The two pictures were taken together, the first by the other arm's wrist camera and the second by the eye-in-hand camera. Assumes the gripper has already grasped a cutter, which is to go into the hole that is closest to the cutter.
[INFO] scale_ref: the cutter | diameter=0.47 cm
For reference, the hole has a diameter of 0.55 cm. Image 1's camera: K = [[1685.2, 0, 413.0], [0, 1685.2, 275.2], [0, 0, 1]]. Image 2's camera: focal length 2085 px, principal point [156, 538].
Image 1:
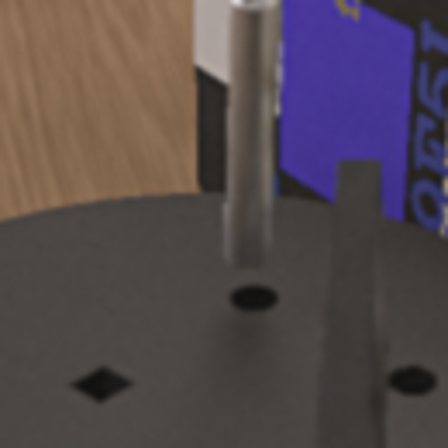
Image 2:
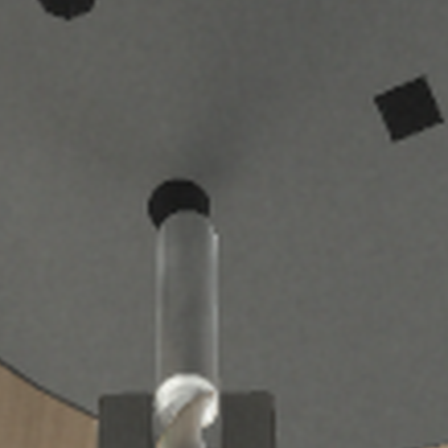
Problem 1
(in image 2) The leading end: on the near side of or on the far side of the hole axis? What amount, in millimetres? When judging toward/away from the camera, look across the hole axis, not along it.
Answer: Far side, 0.1 mm
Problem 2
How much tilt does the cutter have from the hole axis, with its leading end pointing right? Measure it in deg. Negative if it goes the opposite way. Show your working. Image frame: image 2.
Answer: Leading end at [186, 234]
30 mm back along its center line: [187, 404]
If it were straight, that would be at [190, 419]
The difference has a component of 2.8 px left
At about 13.64 px/mm, that's 2.8 / 13.64 = 0.2 mm
Its rear end leans asin(0.2 / 30) = 0° that way
So: 0
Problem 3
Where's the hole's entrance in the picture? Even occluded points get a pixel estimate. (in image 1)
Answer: [254, 298]
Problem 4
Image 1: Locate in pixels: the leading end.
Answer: [248, 259]
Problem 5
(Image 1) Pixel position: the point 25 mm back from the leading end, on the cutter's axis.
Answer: [254, 44]
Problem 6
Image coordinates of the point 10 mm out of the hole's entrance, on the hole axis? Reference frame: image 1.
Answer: [254, 217]
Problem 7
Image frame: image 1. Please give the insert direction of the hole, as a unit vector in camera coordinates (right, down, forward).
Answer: [-0.05, 0.85, 0.53]
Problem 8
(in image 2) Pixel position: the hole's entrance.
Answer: [179, 207]
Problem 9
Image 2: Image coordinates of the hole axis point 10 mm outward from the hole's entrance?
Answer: [179, 260]
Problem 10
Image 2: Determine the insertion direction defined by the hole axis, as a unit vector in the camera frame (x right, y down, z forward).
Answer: [0.00, -0.57, 0.82]
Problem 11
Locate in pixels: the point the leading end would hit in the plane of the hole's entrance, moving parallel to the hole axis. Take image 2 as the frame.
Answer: [186, 208]
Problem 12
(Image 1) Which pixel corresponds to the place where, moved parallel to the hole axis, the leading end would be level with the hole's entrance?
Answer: [248, 299]
